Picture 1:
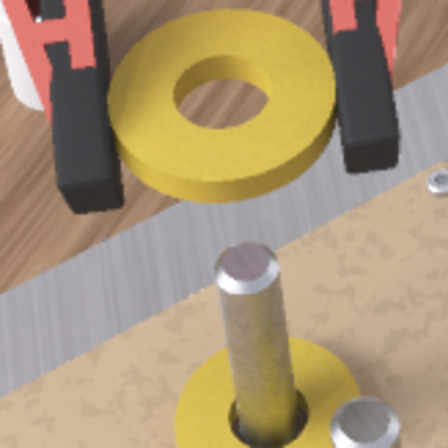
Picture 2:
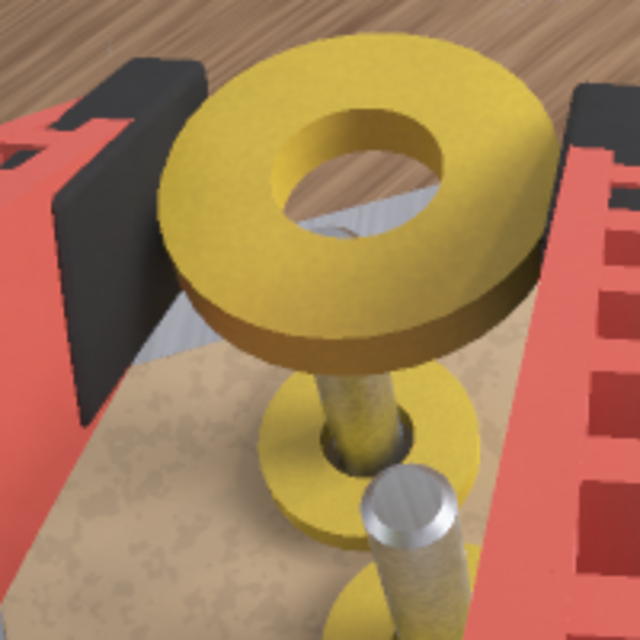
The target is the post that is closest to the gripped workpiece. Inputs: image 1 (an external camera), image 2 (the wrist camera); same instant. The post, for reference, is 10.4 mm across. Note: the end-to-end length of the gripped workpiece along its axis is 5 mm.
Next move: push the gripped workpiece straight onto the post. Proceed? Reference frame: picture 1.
No. Move the gripped workpiece 4.7 mm away from the camera. Then push it straight on.
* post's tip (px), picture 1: [246, 262]
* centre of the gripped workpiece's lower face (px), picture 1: [224, 115]
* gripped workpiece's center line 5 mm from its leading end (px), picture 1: [221, 92]
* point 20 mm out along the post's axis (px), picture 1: [234, 182]
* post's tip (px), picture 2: [407, 499]
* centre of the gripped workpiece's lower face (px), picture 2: [364, 212]
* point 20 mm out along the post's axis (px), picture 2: [385, 397]
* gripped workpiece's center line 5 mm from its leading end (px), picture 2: [357, 171]
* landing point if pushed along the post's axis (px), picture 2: [410, 460]
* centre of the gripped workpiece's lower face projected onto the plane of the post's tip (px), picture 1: [250, 286]
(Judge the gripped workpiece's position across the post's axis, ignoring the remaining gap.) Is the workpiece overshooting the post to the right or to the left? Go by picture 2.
right
